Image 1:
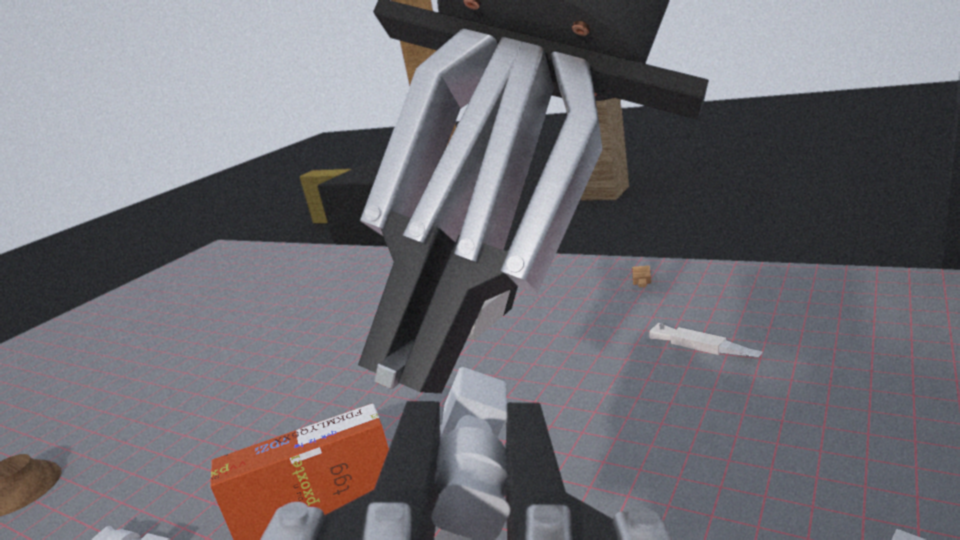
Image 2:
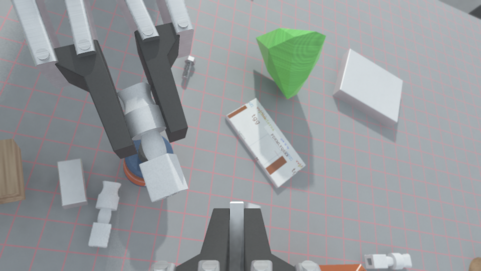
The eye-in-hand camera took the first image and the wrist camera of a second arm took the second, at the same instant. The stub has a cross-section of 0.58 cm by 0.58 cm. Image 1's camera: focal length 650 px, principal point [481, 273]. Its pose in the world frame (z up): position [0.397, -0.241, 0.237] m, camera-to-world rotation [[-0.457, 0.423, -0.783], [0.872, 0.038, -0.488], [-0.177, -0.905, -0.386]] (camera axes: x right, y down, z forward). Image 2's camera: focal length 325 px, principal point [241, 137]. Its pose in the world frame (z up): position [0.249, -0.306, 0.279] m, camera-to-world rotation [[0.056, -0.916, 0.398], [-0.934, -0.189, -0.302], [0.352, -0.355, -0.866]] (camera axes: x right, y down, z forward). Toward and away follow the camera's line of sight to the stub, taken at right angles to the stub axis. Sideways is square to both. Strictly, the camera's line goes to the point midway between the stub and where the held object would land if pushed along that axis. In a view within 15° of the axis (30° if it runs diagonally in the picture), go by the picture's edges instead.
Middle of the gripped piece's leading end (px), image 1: [474, 394]
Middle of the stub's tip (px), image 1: [384, 377]
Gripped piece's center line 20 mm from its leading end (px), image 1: [473, 435]
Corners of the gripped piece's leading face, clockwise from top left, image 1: [460, 365], [506, 381], [488, 422], [443, 406]
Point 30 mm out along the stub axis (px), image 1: [321, 424]
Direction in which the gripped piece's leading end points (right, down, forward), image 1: [0.01, -0.30, 0.96]
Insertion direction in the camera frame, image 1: [0.36, -0.23, 0.90]
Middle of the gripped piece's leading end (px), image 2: [170, 195]
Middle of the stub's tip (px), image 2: [236, 201]
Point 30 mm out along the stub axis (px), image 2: [237, 133]
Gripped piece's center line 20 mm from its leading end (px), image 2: [155, 150]
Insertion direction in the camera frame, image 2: [0.00, 0.99, -0.17]
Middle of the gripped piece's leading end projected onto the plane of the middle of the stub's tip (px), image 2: [170, 202]
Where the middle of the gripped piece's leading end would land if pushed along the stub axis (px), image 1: [478, 390]

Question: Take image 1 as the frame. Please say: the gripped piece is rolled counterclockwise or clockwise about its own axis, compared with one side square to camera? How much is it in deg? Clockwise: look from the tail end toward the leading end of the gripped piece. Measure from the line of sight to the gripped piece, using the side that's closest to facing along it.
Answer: Clockwise, 19°

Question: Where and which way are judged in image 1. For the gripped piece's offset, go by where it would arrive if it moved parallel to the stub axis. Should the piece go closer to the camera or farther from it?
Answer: Farther

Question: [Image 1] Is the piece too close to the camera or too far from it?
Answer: Too close

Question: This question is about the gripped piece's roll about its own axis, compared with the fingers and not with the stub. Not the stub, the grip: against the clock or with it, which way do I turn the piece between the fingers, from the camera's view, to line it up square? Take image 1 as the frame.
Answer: against

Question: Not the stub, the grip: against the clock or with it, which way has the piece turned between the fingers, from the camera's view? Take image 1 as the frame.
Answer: with

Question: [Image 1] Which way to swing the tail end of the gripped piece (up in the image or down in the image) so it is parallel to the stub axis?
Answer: Up

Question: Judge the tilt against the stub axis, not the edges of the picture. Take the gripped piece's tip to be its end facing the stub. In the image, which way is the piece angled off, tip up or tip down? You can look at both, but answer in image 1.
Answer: Tip up

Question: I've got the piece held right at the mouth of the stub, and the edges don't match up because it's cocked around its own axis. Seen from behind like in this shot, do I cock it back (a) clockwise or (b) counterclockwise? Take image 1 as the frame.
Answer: b

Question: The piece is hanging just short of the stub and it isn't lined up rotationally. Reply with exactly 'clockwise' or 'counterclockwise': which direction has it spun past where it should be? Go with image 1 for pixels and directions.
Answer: clockwise

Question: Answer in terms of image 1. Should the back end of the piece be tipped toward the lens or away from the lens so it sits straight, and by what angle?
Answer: Away from the lens, 13°

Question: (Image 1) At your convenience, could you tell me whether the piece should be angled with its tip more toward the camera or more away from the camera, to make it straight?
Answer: Toward

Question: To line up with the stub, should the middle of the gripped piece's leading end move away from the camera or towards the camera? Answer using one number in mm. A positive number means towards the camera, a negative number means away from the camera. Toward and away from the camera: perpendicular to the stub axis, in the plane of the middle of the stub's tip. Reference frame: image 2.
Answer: -5

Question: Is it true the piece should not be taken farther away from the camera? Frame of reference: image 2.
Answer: No
